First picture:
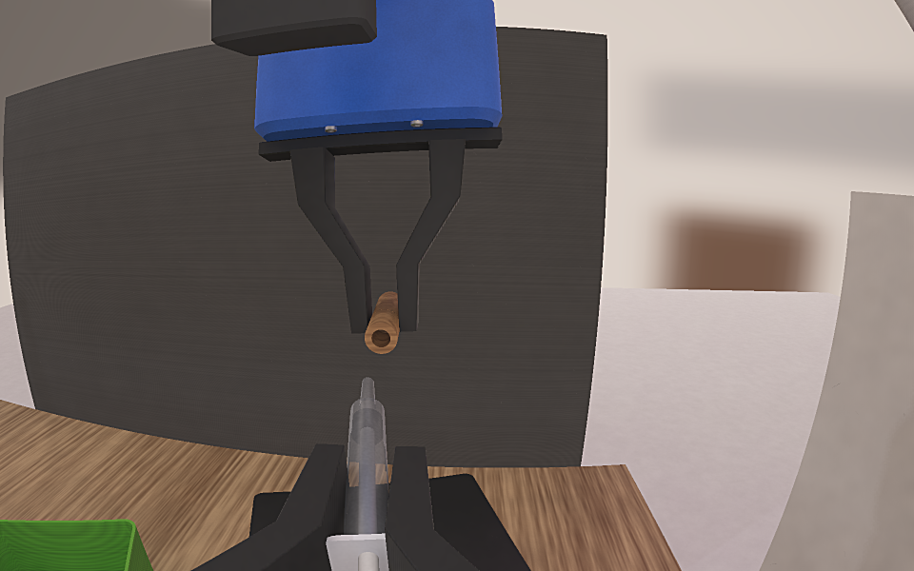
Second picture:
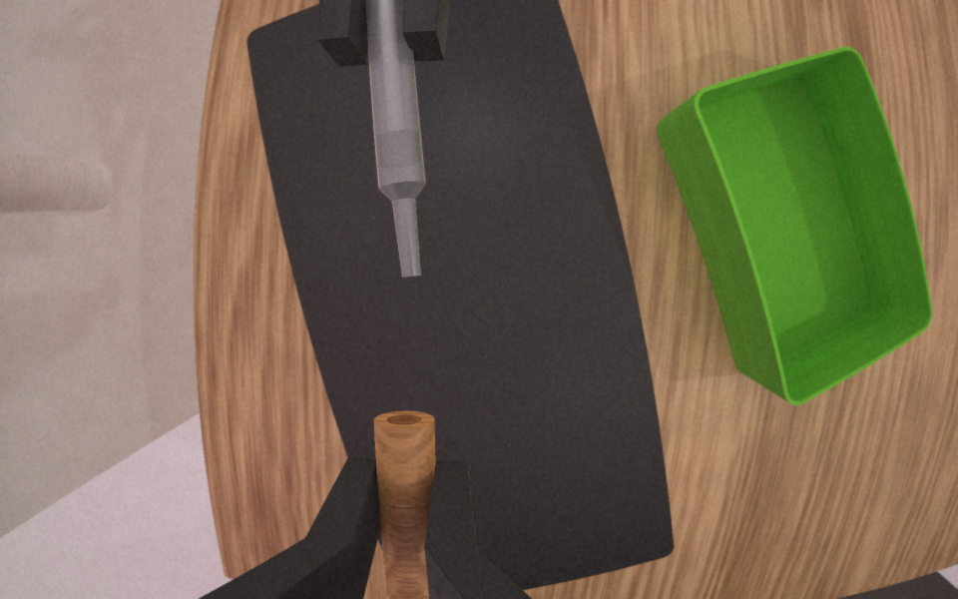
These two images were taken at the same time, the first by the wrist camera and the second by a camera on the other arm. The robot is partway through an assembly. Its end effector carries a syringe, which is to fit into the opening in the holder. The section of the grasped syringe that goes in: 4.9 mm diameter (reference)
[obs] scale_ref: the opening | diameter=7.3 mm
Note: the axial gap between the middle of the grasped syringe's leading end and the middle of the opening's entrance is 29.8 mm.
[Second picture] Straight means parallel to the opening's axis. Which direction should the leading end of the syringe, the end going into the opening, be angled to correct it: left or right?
left

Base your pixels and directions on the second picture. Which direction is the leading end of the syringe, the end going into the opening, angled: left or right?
right

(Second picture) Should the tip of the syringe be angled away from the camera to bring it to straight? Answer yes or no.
yes

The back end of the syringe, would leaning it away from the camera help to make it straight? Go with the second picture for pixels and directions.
No

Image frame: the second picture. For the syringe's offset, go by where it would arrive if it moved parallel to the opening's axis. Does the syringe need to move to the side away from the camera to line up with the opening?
No

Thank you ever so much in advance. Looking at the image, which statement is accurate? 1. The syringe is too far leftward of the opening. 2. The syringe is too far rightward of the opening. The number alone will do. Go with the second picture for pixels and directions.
2

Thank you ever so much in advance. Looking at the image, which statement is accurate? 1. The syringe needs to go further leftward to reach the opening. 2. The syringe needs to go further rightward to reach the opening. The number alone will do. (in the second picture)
1

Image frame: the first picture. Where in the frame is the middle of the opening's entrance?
x=380, y=338

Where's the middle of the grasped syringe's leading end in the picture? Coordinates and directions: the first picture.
x=368, y=382

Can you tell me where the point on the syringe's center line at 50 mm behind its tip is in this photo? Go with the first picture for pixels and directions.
x=367, y=477

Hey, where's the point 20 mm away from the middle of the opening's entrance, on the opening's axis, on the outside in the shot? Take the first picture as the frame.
x=375, y=359

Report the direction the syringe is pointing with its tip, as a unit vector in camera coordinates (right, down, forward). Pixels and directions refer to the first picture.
[-0.16, -0.27, 0.95]

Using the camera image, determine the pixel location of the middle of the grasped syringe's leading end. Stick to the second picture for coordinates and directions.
x=411, y=276

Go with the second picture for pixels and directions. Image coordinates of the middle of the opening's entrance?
x=404, y=419

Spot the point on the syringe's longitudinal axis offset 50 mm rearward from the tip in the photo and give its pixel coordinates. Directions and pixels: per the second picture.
x=391, y=56

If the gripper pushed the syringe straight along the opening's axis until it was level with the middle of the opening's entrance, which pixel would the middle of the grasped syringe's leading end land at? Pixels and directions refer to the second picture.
x=414, y=414

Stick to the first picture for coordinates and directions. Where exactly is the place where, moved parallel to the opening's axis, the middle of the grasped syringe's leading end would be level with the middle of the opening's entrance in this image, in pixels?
x=377, y=348

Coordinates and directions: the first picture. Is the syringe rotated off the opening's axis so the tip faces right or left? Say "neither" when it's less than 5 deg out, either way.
left

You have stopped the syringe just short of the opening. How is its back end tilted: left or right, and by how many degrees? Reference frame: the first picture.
Right, 7°
